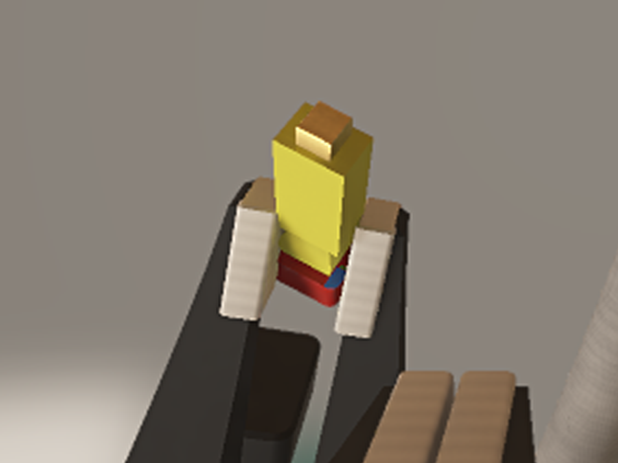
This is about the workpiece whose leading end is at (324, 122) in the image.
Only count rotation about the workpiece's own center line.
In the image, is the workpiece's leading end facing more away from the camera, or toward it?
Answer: toward
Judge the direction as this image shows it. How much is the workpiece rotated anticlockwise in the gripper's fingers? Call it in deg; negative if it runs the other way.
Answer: -19
